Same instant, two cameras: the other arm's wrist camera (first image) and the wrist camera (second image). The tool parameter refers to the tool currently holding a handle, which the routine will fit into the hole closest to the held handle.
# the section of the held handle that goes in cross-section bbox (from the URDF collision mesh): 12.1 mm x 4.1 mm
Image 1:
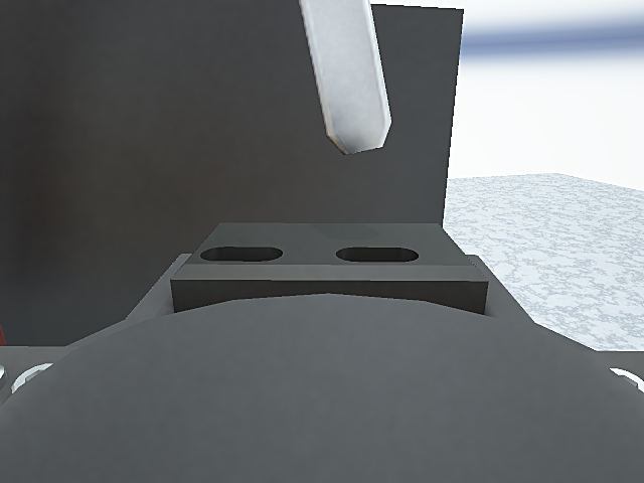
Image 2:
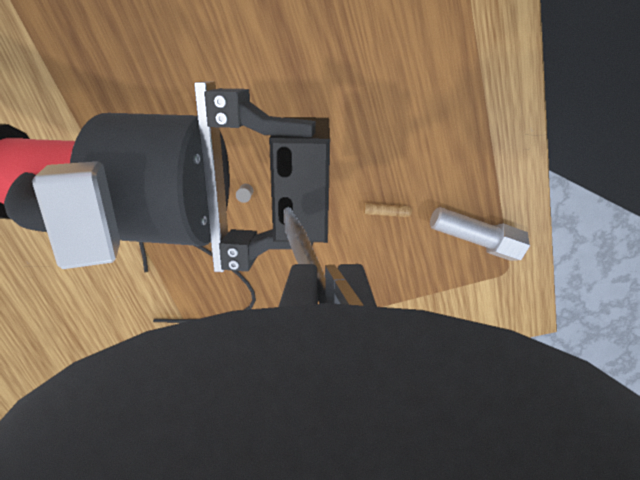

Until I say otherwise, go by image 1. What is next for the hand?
Swing the handle's tail end 13 deg right and 8 deg toward the camera, pivoting on its leading end. Move the handle 3.3 mm right and 2.6 mm toward the camera. Then push it straight in.
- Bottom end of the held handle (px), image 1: [363, 151]
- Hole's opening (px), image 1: [377, 254]
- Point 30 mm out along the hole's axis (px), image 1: [384, 88]
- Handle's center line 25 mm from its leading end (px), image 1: [335, 7]
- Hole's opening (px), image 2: [285, 211]
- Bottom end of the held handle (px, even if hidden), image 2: [287, 219]
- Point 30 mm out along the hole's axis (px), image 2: [279, 233]
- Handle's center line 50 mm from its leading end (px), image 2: [298, 240]
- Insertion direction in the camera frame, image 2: [0.01, -0.41, 0.91]
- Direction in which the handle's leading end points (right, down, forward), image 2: [-0.15, -0.21, 0.97]
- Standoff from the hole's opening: 19.2 mm
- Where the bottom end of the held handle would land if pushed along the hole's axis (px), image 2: [290, 205]
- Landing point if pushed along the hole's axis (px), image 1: [360, 249]

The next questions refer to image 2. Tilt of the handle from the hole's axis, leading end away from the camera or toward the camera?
Away

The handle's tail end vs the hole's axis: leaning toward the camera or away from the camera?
Toward
